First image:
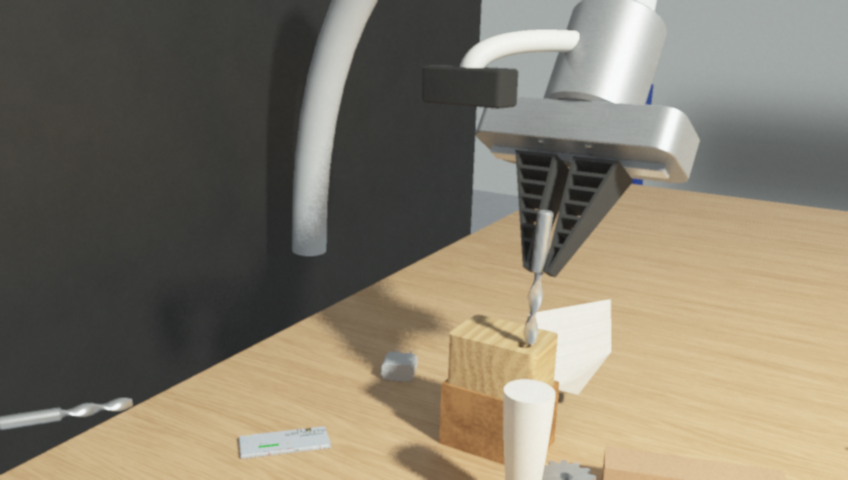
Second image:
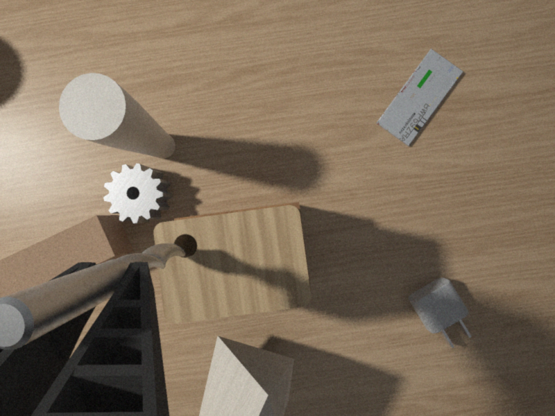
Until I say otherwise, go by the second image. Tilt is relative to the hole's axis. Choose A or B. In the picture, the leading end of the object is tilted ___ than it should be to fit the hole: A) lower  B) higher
B
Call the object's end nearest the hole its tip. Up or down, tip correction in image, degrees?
Down 2.1°
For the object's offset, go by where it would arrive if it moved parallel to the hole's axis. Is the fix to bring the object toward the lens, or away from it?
Toward the lens, 3.7 mm.
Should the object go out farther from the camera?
No
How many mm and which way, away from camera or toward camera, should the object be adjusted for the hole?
3.7 mm toward the camera.
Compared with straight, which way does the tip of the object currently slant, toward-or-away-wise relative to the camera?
Toward the camera
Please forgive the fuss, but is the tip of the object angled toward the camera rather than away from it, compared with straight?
Yes
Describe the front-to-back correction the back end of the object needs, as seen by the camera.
Leaning toward the camera
